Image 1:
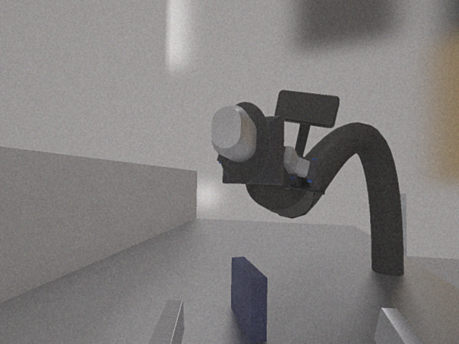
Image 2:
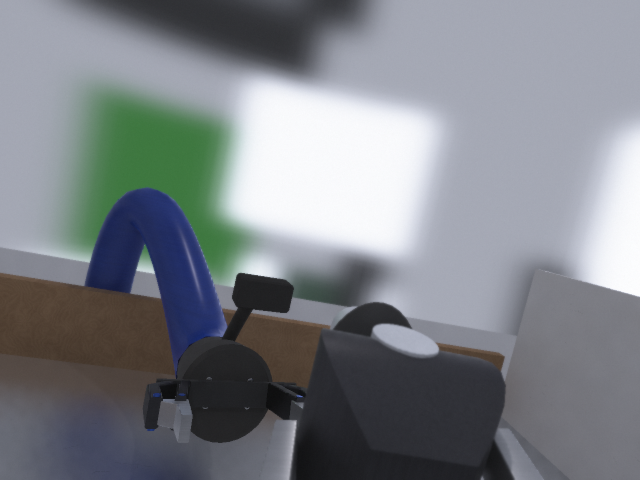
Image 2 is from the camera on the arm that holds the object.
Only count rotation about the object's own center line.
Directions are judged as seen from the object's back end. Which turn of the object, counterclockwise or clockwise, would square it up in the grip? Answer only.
counterclockwise

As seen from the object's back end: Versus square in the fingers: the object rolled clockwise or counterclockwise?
clockwise

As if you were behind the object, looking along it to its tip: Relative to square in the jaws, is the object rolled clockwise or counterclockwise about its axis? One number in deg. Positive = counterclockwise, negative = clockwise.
-11.3

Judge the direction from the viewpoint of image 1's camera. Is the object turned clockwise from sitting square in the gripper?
no
